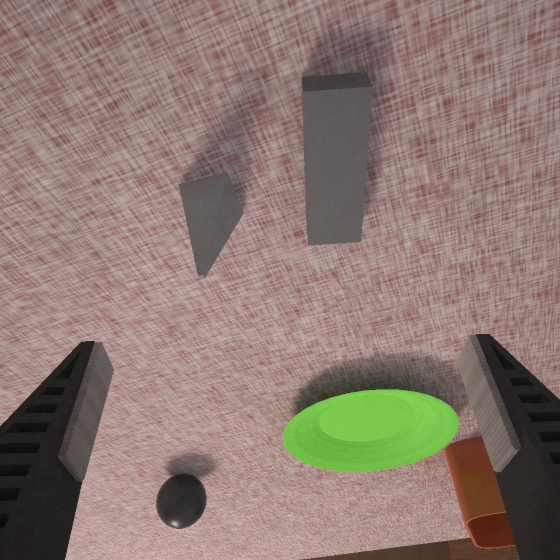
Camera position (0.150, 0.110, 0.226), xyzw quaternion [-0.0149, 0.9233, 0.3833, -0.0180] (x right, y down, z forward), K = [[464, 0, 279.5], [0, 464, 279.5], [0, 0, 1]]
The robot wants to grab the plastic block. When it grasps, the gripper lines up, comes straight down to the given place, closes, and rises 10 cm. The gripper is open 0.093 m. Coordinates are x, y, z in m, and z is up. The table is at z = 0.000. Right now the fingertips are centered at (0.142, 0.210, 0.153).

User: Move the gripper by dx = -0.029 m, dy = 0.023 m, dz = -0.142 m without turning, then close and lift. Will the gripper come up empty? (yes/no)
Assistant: no

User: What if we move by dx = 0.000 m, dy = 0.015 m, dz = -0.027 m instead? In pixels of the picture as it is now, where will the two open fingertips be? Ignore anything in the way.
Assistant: (138, 313) and (422, 308)

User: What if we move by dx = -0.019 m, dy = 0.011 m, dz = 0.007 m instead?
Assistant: (183, 400) and (524, 394)

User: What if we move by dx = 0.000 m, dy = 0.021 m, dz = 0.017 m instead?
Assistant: (110, 453) and (456, 446)
